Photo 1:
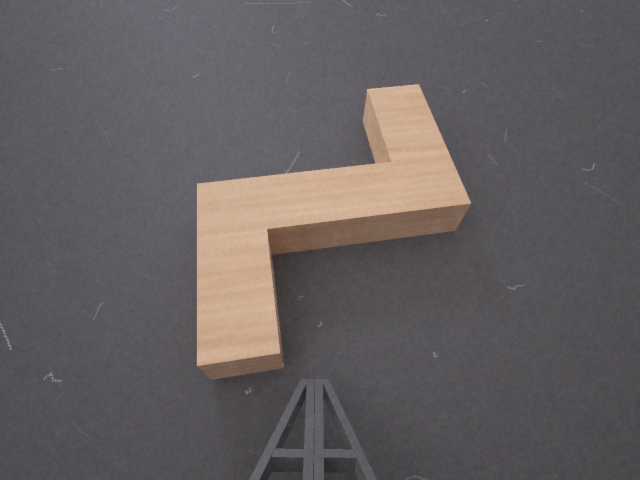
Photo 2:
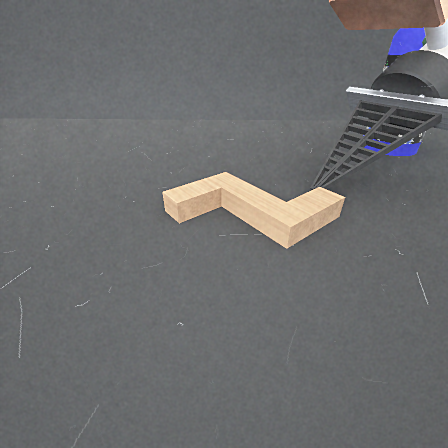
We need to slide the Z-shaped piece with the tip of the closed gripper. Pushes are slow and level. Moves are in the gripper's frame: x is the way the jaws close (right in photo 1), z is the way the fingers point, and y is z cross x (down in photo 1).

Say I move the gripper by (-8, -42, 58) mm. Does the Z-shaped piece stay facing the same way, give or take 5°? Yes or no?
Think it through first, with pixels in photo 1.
The push goes from (314, 385) to (295, 189).
In photo 1, it goes mostly up.
The center of mass is at (331, 208).
The push's line passes left of the center of mass.
Pushing up, left of the center of mass, turns it clockwise.
Answer: No
